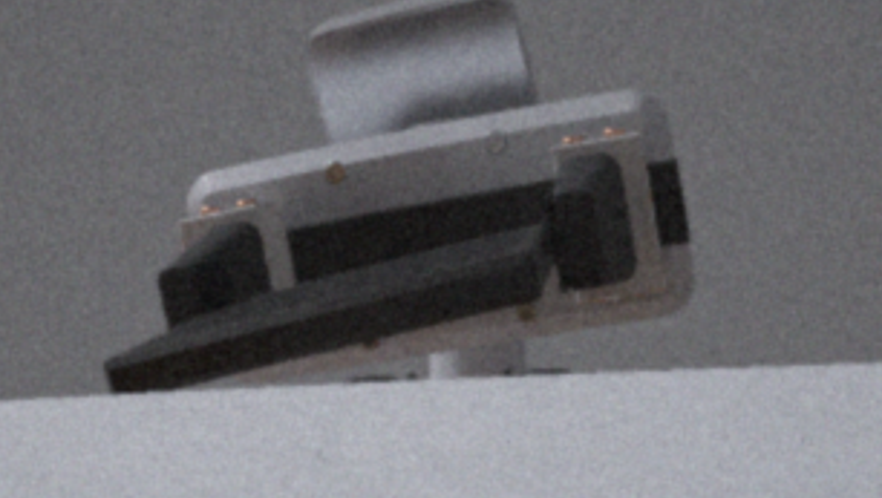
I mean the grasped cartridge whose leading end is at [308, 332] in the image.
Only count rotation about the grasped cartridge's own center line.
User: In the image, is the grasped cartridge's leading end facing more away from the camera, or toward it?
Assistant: toward

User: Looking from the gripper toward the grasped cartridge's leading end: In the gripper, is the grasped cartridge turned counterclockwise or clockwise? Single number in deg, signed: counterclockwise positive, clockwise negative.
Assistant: -4.0
